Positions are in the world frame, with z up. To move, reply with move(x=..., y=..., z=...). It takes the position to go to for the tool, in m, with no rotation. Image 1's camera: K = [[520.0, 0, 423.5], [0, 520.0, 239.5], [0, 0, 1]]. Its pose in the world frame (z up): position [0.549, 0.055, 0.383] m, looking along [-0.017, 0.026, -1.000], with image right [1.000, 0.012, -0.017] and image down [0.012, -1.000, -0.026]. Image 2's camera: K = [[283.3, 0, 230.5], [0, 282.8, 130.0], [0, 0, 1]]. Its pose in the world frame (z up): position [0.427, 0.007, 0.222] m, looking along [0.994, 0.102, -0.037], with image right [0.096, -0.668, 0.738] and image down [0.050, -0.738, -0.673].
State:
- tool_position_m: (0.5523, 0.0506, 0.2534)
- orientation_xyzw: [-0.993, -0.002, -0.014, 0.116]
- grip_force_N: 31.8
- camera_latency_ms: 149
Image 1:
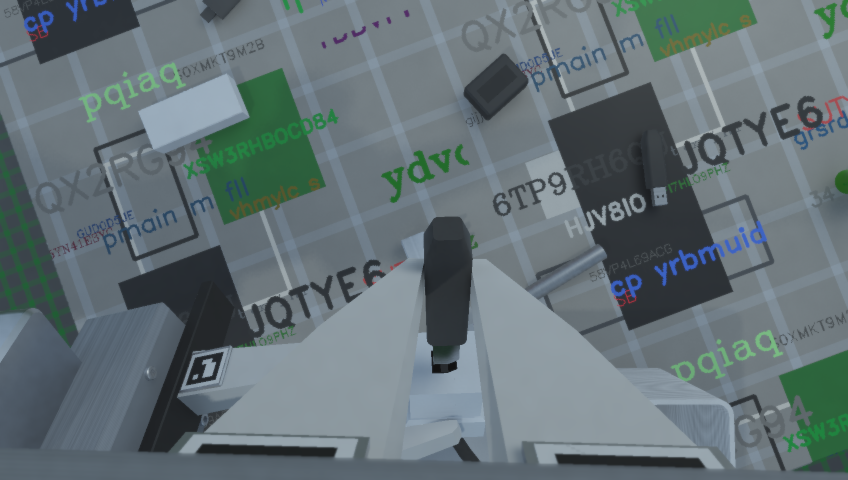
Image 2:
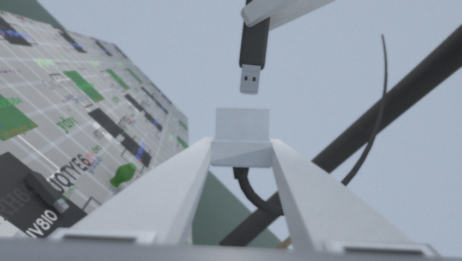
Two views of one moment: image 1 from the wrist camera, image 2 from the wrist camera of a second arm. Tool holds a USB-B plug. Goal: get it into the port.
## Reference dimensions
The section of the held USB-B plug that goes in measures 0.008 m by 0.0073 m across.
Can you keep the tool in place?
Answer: move(x=0.5523, y=0.0506, z=0.2534)
